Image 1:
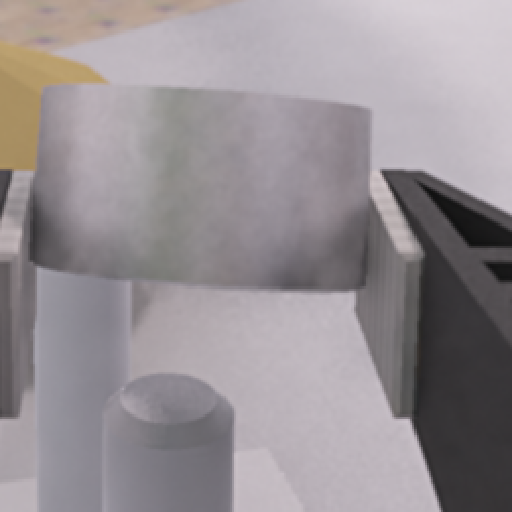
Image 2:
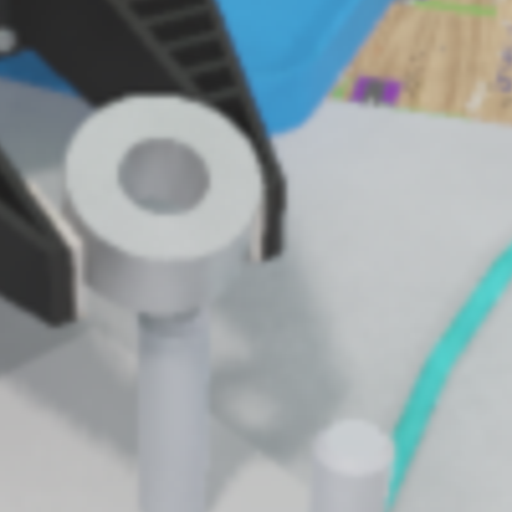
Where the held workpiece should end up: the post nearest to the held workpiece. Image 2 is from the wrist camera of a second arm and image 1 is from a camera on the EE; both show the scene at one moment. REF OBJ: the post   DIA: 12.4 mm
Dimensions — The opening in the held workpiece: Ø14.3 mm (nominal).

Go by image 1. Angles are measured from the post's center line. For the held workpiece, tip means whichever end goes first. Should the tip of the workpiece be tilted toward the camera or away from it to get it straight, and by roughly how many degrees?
Away from the camera, 20°
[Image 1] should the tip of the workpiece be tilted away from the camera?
yes
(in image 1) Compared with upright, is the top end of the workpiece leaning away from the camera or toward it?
away
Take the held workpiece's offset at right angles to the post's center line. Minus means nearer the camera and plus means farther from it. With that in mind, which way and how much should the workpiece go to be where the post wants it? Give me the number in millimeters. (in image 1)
+2.6 mm
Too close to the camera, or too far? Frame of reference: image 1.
Too close.
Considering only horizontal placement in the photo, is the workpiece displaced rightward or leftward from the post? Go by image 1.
It's displaced rightward.
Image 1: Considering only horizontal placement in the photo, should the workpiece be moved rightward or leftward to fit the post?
It should be moved leftward.
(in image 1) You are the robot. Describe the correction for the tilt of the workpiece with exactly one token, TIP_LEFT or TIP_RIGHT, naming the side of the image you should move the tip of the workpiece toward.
TIP_RIGHT
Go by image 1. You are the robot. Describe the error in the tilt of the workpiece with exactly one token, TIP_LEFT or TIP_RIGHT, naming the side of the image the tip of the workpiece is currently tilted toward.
TIP_LEFT
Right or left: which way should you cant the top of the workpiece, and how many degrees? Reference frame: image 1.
Left, 3 degrees
